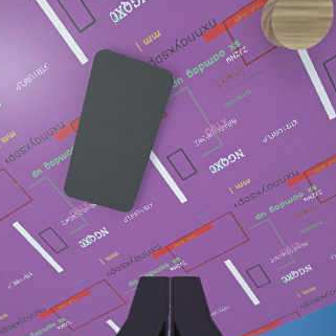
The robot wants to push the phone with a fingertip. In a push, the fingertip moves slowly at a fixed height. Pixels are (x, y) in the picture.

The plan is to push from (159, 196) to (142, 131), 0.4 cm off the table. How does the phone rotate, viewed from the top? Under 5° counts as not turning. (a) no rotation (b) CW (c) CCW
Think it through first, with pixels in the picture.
In the picture, it goes mostly up.
The center of mass is at (116, 137).
The push's line passes right of the center of mass.
Pushing up, right of the center of mass, turns it counterclockwise.
Answer: c
